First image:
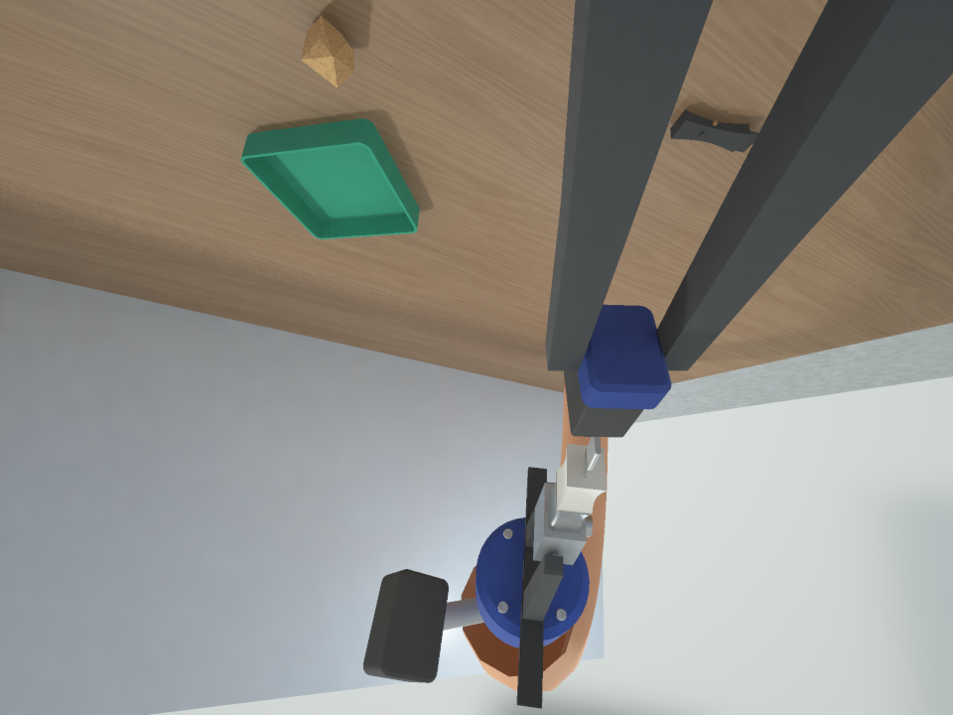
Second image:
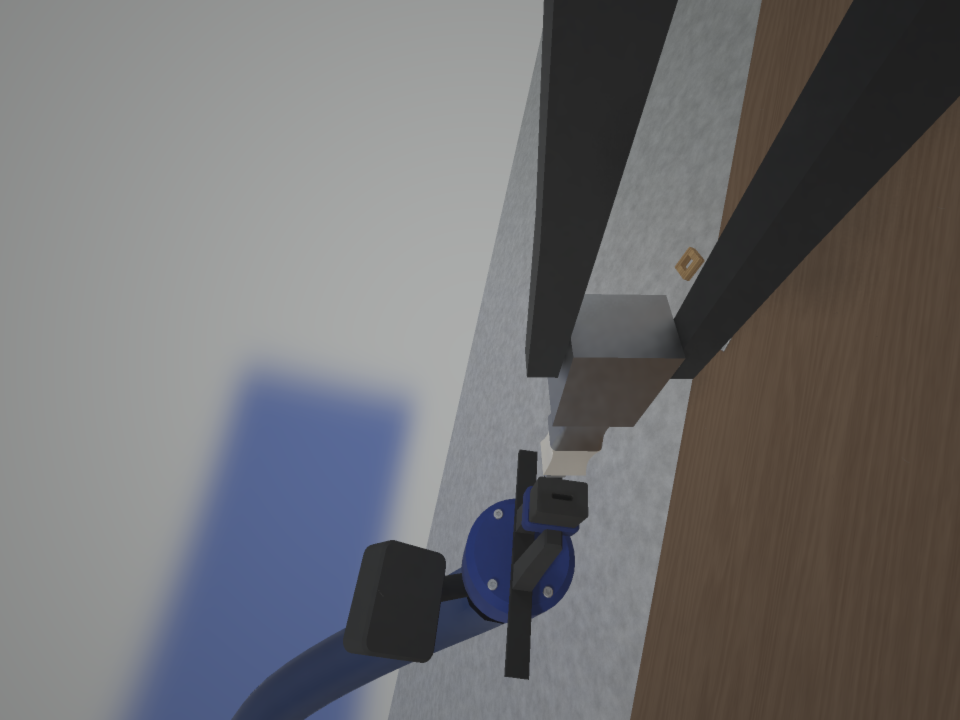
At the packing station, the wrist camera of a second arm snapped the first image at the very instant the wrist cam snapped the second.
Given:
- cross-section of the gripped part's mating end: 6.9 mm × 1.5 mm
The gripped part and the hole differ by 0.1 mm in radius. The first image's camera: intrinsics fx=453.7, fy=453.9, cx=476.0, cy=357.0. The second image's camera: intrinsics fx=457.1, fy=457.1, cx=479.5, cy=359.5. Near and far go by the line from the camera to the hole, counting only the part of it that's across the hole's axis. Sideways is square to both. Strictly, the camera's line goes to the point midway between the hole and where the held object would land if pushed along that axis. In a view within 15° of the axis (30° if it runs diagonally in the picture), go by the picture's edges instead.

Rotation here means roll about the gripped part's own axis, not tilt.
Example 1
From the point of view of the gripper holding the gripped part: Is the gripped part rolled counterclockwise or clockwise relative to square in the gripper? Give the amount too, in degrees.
0°
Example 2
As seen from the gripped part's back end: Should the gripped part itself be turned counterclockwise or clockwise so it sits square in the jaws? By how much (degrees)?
0°
